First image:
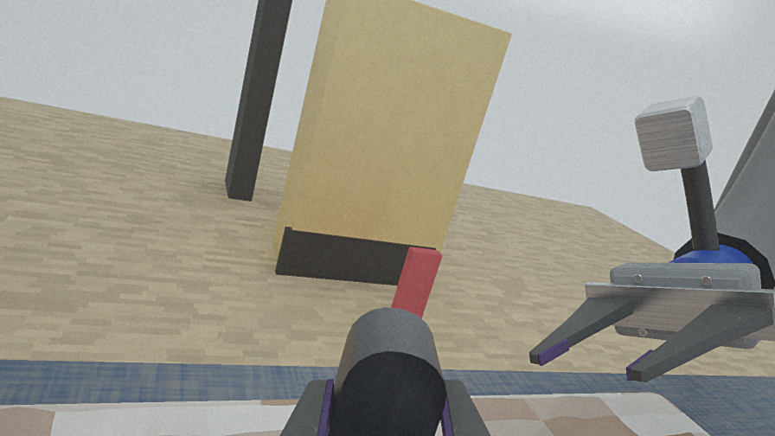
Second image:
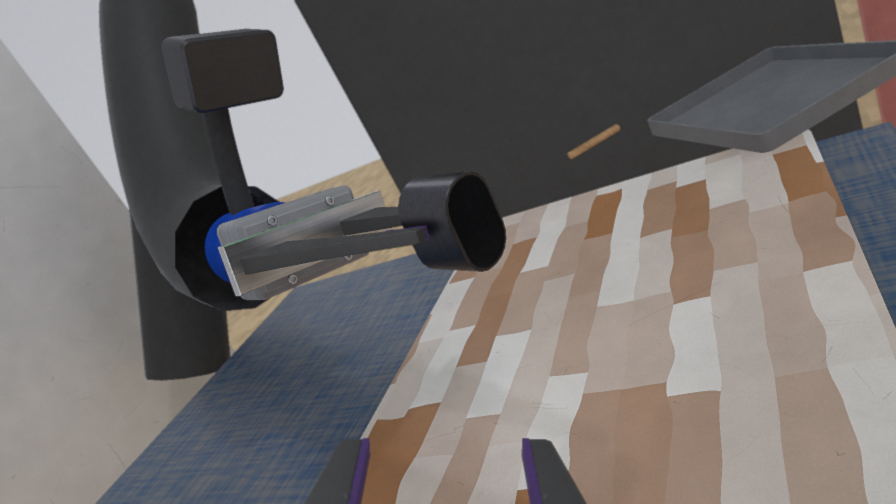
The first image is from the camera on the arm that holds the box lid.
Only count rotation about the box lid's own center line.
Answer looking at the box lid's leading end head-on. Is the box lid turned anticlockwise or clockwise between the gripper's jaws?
Anticlockwise
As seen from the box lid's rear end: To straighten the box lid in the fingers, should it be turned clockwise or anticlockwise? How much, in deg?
Anticlockwise, 15°
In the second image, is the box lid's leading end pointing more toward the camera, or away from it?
Toward
